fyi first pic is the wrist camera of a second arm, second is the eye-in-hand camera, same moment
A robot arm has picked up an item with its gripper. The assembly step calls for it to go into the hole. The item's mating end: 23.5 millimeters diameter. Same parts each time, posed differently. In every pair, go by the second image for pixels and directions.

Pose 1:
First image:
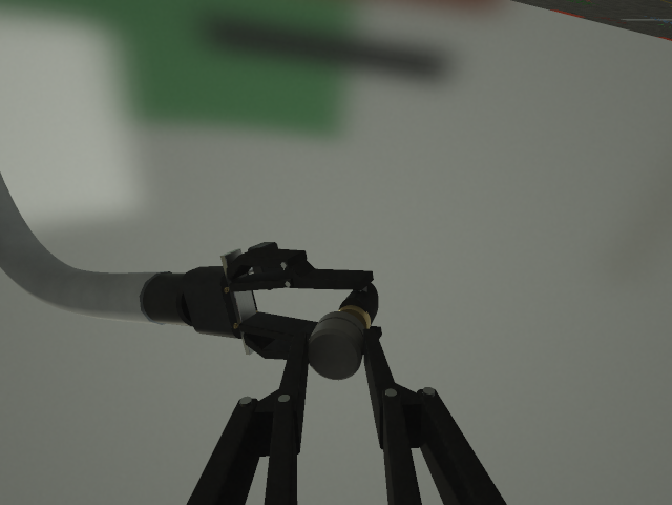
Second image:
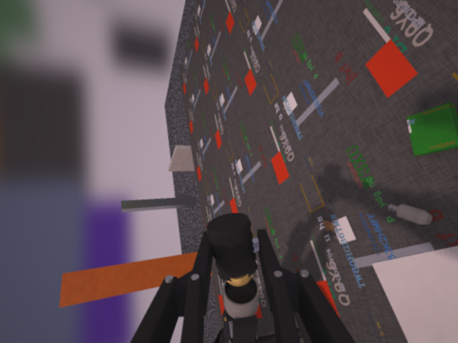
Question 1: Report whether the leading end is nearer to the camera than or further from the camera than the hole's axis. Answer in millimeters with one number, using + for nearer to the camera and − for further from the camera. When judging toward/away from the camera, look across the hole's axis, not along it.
-3.0

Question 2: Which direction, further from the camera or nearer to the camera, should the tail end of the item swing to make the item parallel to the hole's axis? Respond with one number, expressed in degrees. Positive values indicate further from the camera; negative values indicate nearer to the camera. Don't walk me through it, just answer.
-2.5

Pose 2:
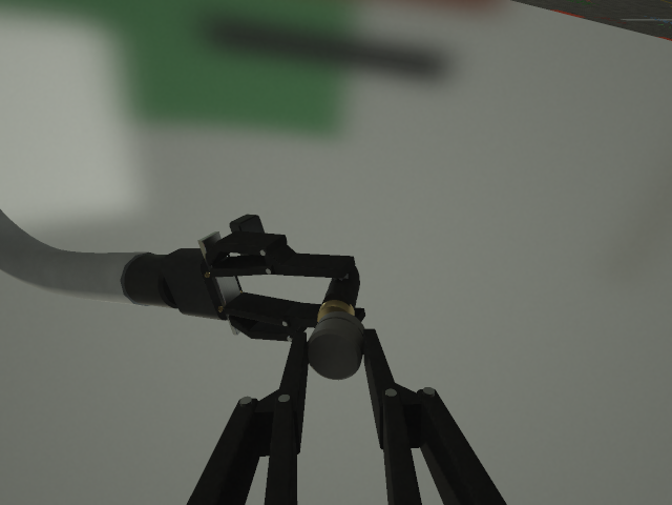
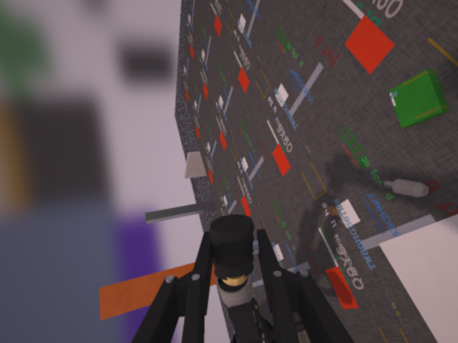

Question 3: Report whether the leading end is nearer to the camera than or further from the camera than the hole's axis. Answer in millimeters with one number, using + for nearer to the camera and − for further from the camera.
6.7

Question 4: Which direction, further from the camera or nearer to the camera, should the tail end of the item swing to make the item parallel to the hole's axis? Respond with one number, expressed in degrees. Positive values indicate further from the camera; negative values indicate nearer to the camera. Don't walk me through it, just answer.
2.4

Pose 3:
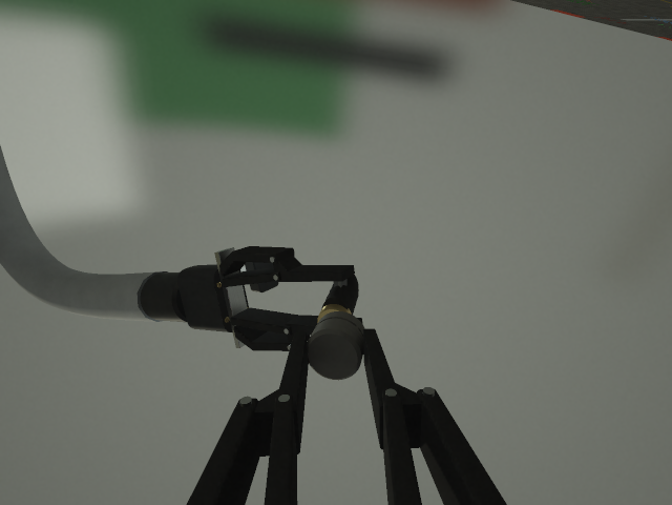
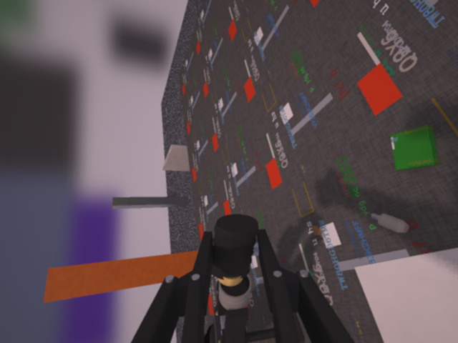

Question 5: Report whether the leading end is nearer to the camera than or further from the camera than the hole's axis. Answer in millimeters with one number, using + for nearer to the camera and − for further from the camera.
12.7

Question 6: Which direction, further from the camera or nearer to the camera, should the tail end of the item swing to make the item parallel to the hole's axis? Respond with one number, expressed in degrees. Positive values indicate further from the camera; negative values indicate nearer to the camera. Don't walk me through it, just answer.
-0.8
